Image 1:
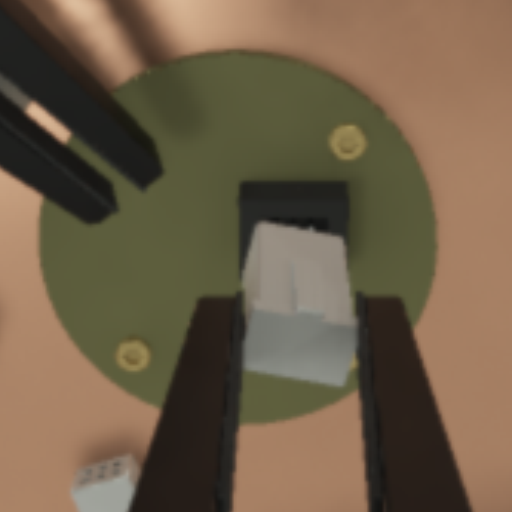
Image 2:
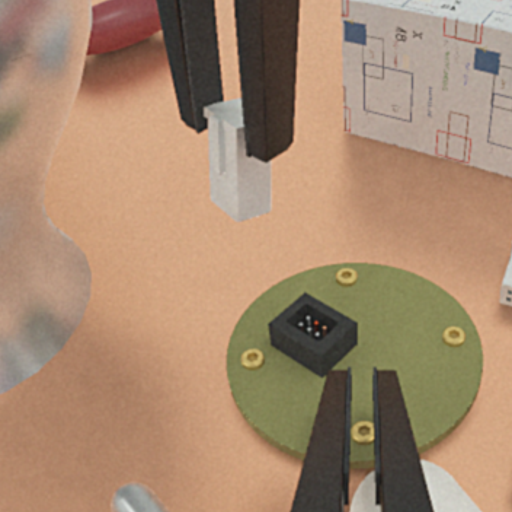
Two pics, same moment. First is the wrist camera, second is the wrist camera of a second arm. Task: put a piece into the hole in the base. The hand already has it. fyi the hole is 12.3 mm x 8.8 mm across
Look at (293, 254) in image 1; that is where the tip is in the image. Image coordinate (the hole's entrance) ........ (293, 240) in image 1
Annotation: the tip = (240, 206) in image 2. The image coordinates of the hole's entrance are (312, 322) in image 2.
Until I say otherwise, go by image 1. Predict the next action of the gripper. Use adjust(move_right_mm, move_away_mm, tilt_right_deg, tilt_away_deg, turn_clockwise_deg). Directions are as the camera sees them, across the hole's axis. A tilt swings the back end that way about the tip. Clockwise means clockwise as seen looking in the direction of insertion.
adjust(0.0, 18.8, -2, -10, -14)
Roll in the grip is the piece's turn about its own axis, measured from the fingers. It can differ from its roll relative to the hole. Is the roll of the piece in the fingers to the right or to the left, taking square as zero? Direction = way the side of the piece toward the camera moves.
Right
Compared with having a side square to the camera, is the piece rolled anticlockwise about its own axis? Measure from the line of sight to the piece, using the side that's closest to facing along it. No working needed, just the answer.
No
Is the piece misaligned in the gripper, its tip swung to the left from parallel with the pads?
Yes
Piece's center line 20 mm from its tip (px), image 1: (299, 342)
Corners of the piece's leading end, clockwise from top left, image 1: (257, 219), (344, 236), (328, 288), (243, 272)
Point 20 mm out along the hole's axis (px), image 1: (293, 287)
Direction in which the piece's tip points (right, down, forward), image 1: [-0.04, -0.50, 0.87]
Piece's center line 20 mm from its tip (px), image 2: (239, 118)
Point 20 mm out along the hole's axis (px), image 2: (308, 268)
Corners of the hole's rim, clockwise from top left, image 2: (285, 321), (306, 303), (340, 323), (319, 342)
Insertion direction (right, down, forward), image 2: [0.00, 0.68, 0.73]
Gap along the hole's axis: 52 mm
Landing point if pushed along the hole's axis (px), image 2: (264, 363)
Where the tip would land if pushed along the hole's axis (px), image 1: (295, 137)
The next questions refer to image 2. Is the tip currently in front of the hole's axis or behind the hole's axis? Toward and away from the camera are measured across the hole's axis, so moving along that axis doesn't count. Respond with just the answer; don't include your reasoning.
In front
